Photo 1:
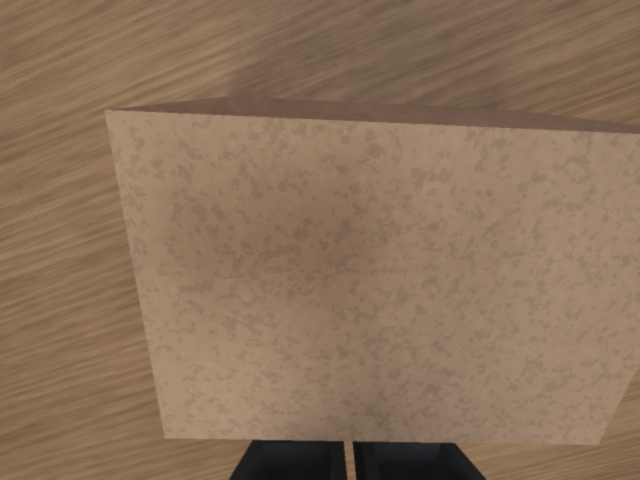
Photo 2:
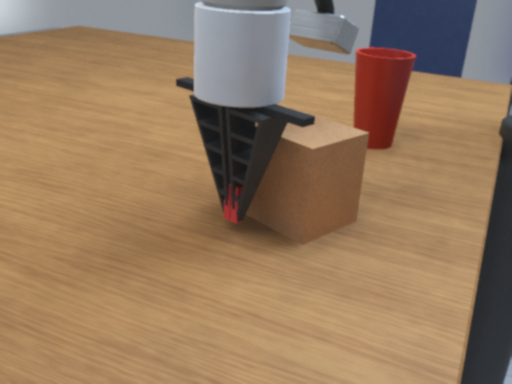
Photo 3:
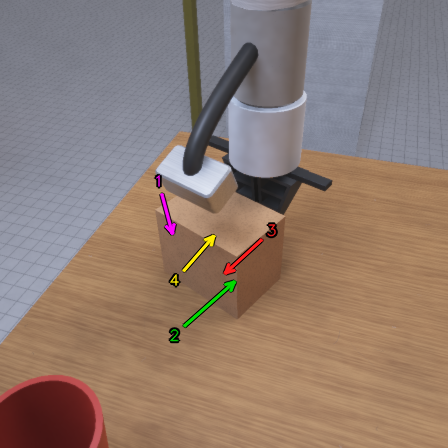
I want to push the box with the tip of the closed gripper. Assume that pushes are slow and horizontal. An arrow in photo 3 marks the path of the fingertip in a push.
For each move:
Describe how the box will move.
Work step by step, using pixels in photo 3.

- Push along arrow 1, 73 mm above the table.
Center of mass: (220, 245)
Path: (161, 194) to (172, 233)
Looking along the push, its line passes 44 mm right of the center of mass.
Pushing on the right turns it counterclockwise.
Answer: It slides, and turns counterclockwise by about 35° (seen from above).
